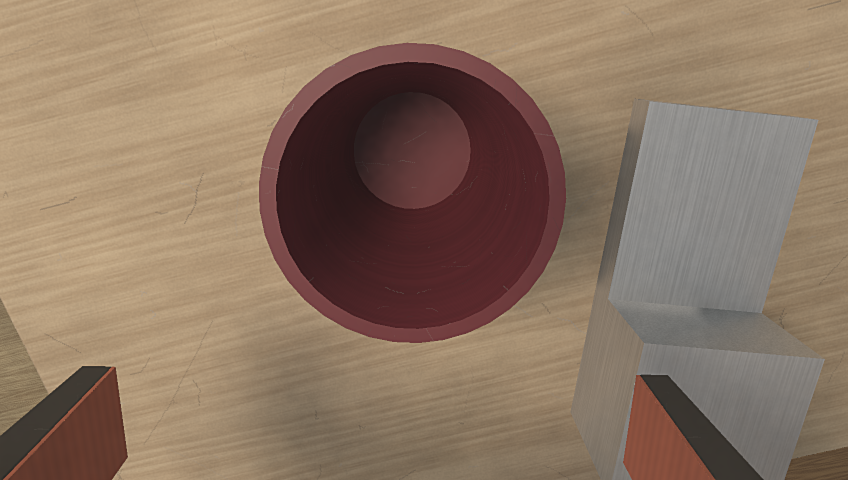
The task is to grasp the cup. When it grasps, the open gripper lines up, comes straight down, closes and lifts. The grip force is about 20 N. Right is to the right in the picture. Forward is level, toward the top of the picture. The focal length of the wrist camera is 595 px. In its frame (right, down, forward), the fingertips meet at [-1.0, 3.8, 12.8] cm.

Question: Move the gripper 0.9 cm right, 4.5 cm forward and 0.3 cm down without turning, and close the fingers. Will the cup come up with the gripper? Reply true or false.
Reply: false
